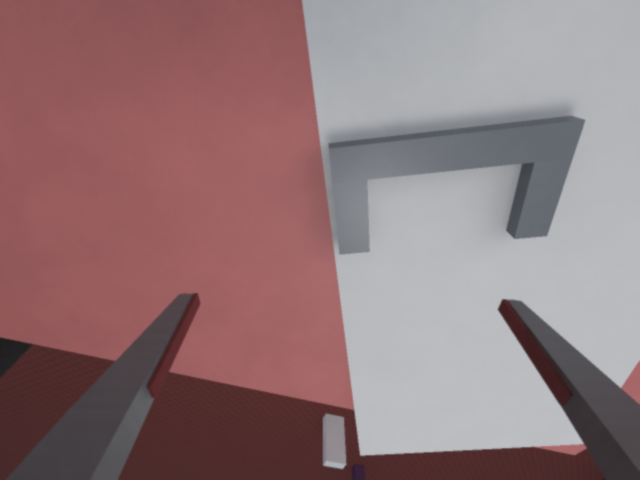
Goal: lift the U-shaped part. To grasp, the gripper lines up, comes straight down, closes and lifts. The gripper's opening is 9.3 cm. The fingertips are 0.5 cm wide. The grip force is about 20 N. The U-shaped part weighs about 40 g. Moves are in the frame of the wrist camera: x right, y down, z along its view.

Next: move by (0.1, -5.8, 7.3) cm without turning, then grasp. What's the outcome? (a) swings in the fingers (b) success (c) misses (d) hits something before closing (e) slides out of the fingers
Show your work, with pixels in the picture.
Open fingertips: (252, 166) and (422, 169)
Their height above the table: 0.8 cm
Way in: a finger hits the U-shaped part at (426, 167).
Answer: d
